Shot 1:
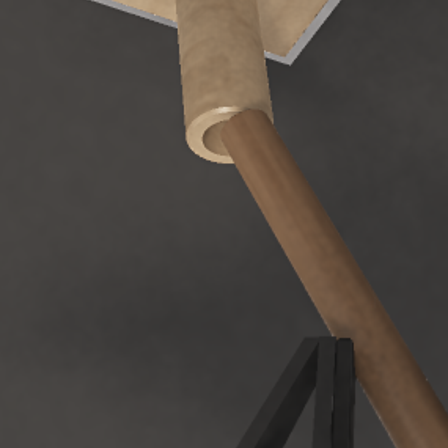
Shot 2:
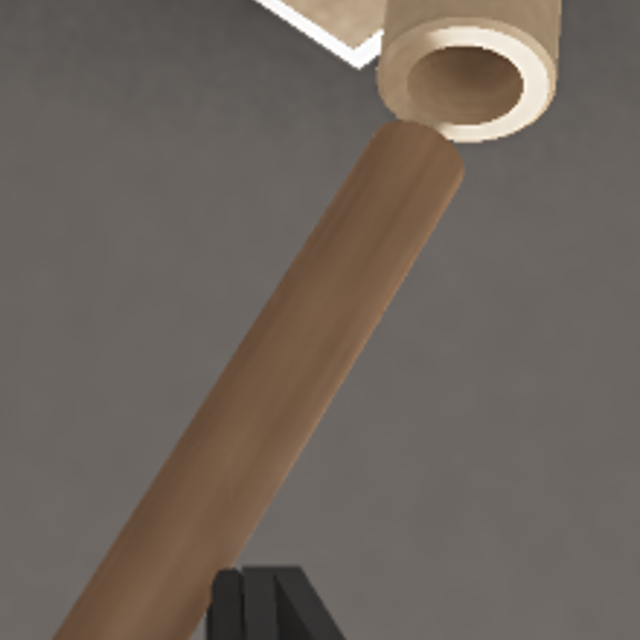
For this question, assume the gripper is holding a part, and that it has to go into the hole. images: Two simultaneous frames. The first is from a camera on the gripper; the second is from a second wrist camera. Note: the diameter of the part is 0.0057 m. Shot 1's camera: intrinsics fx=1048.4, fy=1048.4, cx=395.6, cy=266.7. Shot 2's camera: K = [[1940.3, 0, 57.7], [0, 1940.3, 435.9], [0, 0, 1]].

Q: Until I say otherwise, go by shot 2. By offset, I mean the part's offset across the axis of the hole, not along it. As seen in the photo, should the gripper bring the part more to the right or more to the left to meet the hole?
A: It should bring it more to the right.

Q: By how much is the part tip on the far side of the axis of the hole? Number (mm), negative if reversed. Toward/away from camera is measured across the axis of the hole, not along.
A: +3.9

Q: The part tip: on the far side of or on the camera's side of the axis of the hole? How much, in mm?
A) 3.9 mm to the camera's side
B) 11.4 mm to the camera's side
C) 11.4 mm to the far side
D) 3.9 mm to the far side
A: D

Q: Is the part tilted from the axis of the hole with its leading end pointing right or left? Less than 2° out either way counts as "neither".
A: right

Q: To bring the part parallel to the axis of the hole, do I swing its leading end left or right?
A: left

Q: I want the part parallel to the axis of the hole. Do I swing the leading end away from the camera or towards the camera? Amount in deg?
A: towards, 2.9°

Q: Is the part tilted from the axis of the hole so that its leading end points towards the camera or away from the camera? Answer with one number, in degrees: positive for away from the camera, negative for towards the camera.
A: +2.9
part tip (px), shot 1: x=243, y=126
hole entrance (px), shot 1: x=231, y=138
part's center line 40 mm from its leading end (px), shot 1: x=423, y=433
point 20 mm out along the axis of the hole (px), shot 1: x=247, y=290
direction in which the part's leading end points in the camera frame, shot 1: [-0.48, -0.76, 0.44]
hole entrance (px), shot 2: x=464, y=86
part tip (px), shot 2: x=419, y=155
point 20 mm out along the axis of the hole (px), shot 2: x=435, y=376
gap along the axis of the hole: 1.9 mm
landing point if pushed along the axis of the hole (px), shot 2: x=422, y=130
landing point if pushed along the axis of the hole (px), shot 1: x=242, y=112

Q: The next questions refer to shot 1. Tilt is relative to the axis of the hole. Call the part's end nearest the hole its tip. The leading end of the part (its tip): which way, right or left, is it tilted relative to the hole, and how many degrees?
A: Left, 19.0°

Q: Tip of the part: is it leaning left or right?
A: Left.
